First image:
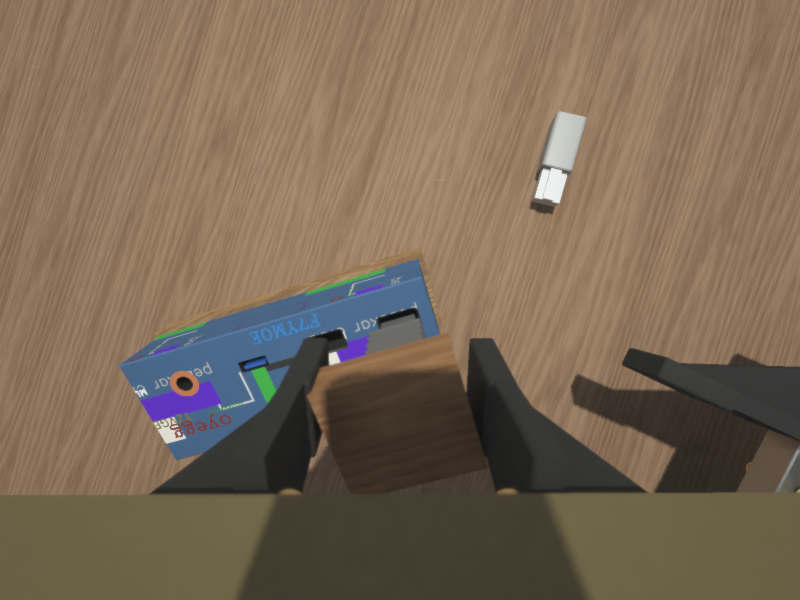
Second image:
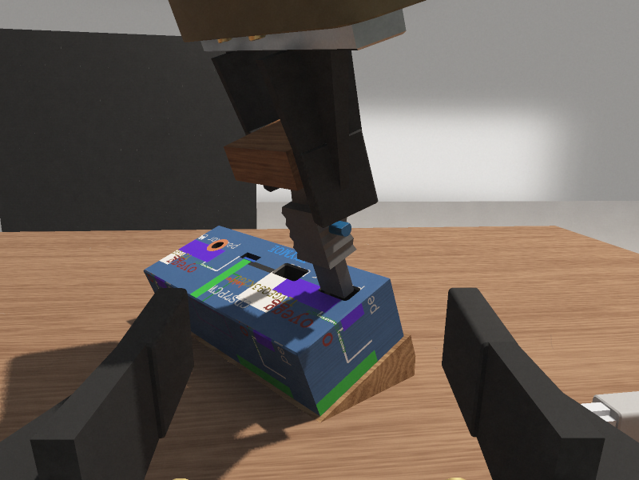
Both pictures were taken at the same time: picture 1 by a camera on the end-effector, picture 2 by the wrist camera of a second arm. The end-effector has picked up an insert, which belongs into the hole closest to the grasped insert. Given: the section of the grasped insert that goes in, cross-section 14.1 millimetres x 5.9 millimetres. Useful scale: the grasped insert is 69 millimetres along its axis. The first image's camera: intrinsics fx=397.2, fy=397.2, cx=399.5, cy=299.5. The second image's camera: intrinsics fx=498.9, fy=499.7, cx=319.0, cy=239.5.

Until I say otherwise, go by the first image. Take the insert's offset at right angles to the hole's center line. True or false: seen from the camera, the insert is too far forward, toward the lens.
False

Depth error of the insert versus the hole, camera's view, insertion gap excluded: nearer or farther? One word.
farther

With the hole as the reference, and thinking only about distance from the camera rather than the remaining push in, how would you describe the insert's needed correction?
Closer to the camera

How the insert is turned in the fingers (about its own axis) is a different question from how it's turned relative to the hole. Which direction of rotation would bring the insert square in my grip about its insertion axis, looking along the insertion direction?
Clockwise

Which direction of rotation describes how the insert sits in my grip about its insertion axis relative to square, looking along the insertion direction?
Counterclockwise
